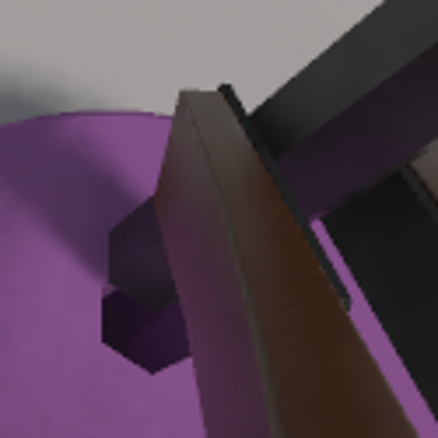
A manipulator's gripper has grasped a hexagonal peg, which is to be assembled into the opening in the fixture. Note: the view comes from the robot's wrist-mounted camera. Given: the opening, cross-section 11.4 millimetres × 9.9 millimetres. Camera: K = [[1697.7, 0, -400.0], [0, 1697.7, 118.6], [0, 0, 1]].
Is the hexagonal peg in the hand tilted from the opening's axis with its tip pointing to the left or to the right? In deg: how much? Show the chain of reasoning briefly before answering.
Tip at (153, 261)
50 mm back along its center line: (359, 114)
If it were straight, that would be at (360, 113)
The difference has a component of 0.4 px to the left
At about 13.82 px/mm, that's 0.4 / 13.82 = 0.0 mm
Its rear end leans asin(0.0 / 50) = 0° that way
So: 0°

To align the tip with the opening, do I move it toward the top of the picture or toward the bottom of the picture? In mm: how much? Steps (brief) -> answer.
Tip at (153, 261), opening at (151, 319)
Gap along the axis ≈ 1.5 mm
Pushed straight in, it lands at (148, 264)
Its miss has a component of 54.6 px toward the top of the picture
Scale that way ≈ 9.79 px/mm
Offset = 54.6 / 9.79 = 5.6 mm
So: 5.6 mm down
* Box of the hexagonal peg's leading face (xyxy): [107, 213, 199, 310]
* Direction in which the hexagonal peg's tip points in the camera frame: [0.01, 0.29, 0.96]
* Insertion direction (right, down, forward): [0.01, 0.30, 0.96]
